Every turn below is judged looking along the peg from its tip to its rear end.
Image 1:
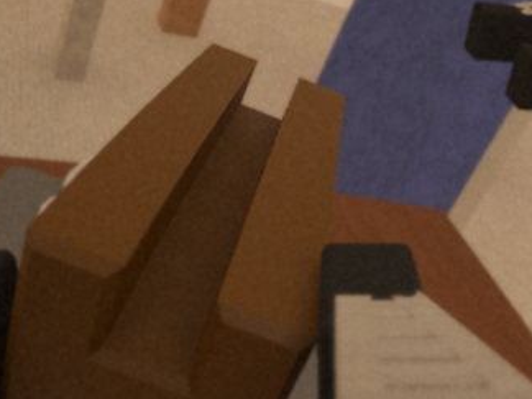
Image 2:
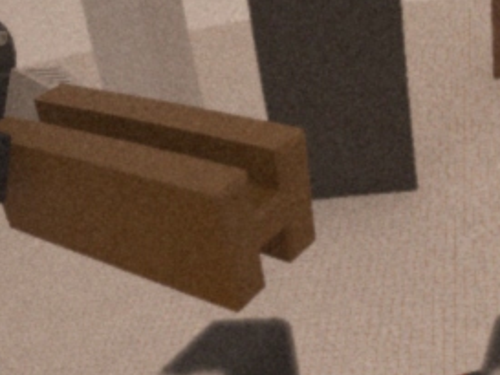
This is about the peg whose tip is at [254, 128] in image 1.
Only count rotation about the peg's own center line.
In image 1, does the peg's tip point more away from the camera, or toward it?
away

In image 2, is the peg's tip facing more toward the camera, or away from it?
toward

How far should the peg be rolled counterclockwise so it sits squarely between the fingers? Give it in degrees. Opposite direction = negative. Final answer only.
-23
